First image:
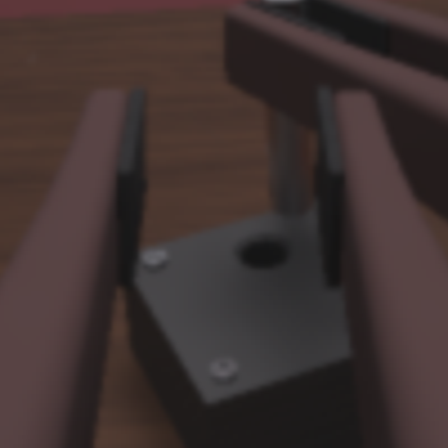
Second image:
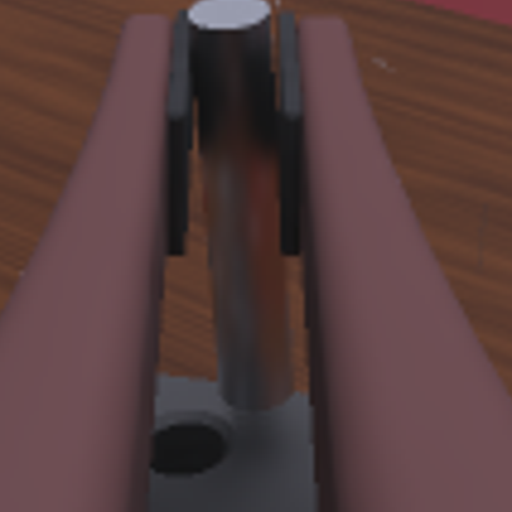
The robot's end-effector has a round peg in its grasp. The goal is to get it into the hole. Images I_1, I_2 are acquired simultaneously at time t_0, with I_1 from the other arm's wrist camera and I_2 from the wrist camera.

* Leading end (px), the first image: (292, 205)
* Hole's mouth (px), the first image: (263, 250)
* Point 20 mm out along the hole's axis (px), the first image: (258, 165)
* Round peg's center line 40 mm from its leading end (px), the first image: (284, 26)
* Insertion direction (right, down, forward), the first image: [0.04, 0.90, 0.44]
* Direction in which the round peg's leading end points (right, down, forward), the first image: [0.04, 0.90, 0.44]
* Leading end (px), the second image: (257, 387)
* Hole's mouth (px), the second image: (184, 441)
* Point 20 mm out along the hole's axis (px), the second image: (170, 295)
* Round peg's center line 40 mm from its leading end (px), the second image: (233, 76)
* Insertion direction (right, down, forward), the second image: [0.06, 0.93, 0.36]
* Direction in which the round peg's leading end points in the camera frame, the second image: [0.06, 0.93, 0.36]
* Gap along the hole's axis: 6 mm
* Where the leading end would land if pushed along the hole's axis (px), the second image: (260, 431)
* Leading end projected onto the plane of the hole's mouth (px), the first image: (293, 230)
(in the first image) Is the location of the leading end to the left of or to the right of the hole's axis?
Right
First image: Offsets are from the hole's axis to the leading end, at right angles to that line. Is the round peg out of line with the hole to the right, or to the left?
right
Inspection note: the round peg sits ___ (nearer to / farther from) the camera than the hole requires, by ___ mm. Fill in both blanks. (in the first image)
Farther from, 7 mm
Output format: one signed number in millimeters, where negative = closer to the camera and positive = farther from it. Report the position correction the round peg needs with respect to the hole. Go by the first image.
-7
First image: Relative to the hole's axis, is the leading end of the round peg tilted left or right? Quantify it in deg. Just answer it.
0 degrees
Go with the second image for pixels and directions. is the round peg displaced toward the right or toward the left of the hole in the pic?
toward the right
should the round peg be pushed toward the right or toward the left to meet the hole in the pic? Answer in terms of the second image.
toward the left
